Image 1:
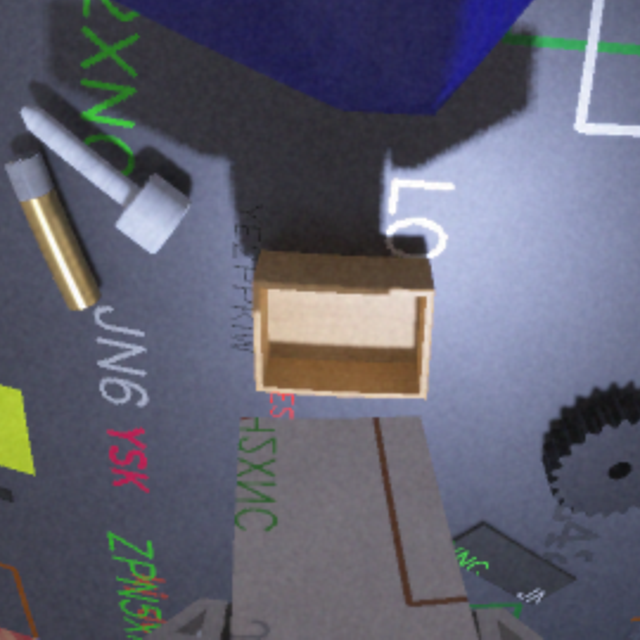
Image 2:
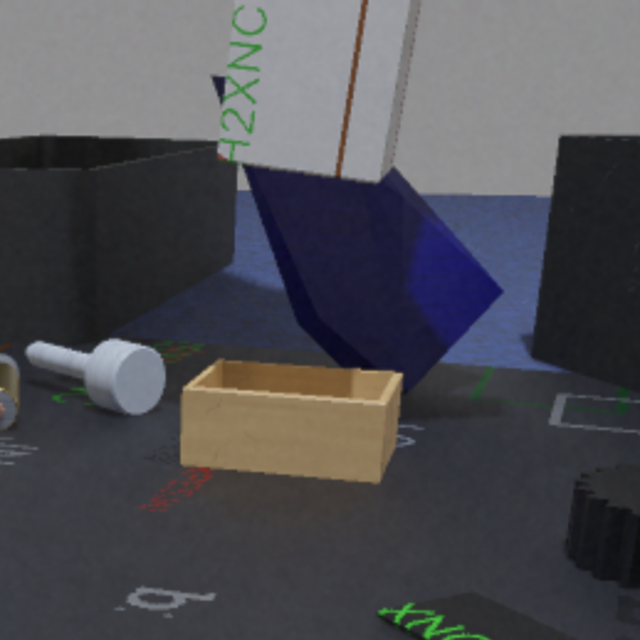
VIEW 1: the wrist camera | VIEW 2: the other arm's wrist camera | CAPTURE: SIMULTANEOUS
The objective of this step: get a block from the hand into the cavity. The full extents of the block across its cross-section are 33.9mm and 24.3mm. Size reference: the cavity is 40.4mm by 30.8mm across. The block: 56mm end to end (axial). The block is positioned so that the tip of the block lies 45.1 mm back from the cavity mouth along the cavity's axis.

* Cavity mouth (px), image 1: (341,345)
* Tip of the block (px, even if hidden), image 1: (330,458)
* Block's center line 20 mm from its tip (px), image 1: (337,532)
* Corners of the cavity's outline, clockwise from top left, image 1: (259,288), (426,296), (420,394), (262,386)
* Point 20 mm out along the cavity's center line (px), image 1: (339,391)
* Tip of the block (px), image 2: (306,165)
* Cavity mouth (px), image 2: (296,379)
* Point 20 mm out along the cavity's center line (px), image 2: (302,288)
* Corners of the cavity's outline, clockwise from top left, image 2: (192,386), (223,361), (393,373), (378,400)
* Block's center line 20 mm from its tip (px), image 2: (321,63)
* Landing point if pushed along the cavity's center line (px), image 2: (293,378)
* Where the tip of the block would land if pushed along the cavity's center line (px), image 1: (338,340)
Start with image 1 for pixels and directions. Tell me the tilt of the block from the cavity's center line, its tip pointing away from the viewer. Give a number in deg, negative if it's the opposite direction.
-4
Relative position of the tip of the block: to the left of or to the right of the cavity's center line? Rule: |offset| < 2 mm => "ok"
ok
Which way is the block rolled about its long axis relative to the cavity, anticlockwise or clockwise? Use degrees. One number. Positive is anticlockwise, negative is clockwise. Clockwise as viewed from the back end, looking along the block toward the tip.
0
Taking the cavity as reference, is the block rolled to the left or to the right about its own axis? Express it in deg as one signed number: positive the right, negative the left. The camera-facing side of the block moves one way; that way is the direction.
0
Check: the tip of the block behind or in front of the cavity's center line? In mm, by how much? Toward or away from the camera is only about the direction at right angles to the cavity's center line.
1.2 mm in front
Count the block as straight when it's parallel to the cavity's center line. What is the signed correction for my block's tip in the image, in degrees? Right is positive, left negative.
6°
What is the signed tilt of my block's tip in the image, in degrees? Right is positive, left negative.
-6°
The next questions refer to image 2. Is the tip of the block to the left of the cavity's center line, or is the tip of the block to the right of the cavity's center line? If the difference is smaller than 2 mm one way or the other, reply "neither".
neither
